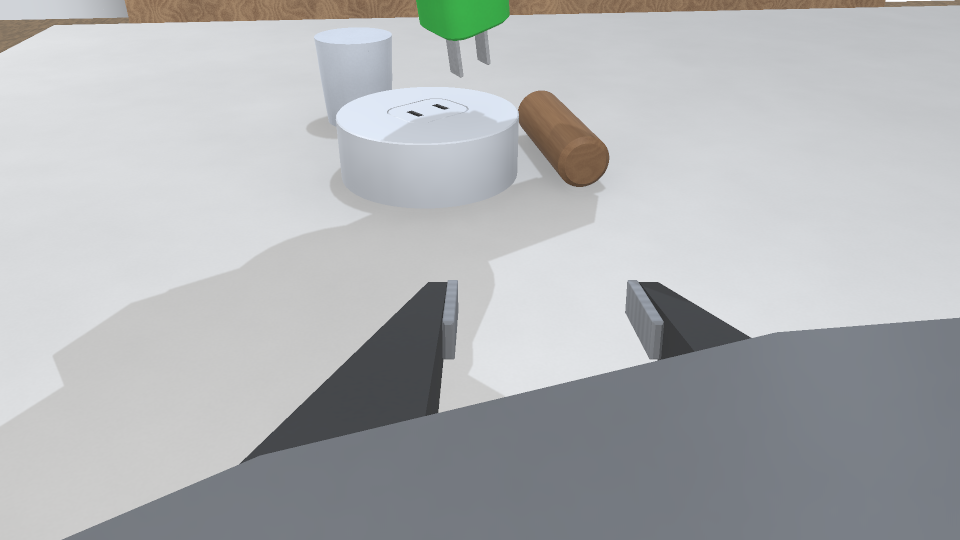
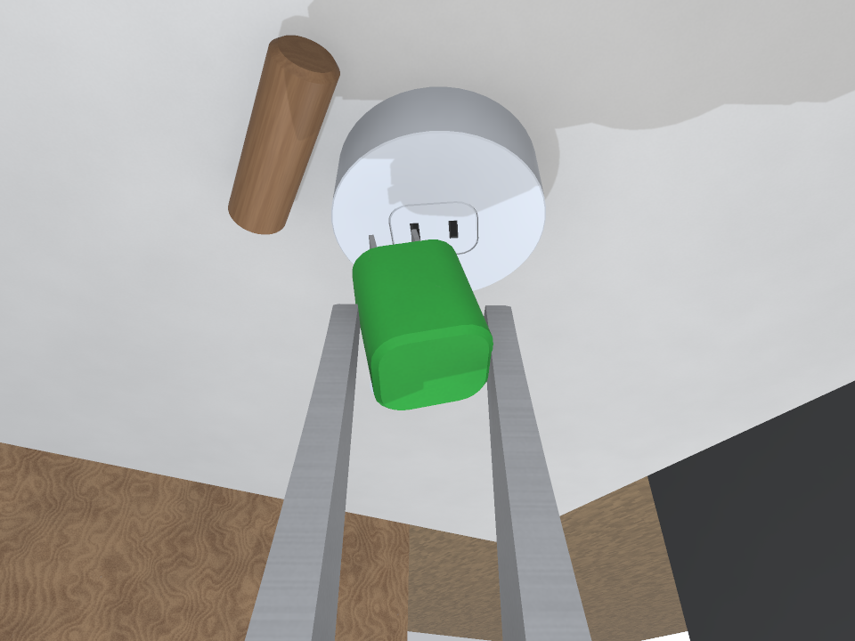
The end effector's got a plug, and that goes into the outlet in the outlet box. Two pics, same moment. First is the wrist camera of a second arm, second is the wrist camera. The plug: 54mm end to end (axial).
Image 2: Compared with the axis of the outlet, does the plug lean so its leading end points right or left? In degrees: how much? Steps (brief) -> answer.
Leading end at (392, 240)
50 mm back along its center line: (430, 362)
If it were straight, that would be at (385, 382)
The difference has a component of 45.6 px right
At about 4.18 px/mm, that's 45.6 / 4.18 = 10.9 mm
Its rear end leans asin(10.9 / 50) = 13° that way, so its leading end points left
Answer: 13° left

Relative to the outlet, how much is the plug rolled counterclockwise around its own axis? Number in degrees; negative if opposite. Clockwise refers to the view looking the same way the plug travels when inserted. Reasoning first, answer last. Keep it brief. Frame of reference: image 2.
Across its leading end, its midline runs from (369, 243) to (416, 237)
Matched to the outlet, that would run from (369, 245) to (415, 235)
So it's rolled about 6° clockwise
Answer: -6

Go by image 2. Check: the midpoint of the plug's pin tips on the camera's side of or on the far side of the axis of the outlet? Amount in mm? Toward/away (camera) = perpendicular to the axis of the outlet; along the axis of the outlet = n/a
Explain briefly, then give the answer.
Image 2: leading end at (392, 240), outlet at (434, 230)
Image 1: leading end at (470, 68), outlet at (428, 110)
Let g be the gap along the axis, d the offset away from image 2's camera, and s the offset to the right in image 2
s ≈ -13.0 mm
In image 2 it looks 2.6 mm out along the axis: 0.67 g + 0.74 d + 0.04 s = 2.6
In image 1 it looks 14.8 mm out along the axis: 0.95 g + 0.26 d - 0.16 s = 14.8
Solving: g = 16.3 mm, d = -10.5 mm
Answer: 10.5 mm to the camera's side

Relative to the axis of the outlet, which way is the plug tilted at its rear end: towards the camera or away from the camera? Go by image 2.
towards

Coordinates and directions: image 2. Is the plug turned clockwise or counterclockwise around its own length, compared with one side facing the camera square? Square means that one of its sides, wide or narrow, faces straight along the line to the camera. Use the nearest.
clockwise
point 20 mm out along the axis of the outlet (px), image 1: (426, 57)
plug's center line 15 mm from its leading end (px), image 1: (466, 30)
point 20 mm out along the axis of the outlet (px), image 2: (434, 274)
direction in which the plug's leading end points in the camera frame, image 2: [-0.22, -0.68, 0.70]
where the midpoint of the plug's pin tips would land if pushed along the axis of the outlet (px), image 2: (394, 204)
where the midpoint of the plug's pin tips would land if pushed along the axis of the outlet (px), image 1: (471, 111)
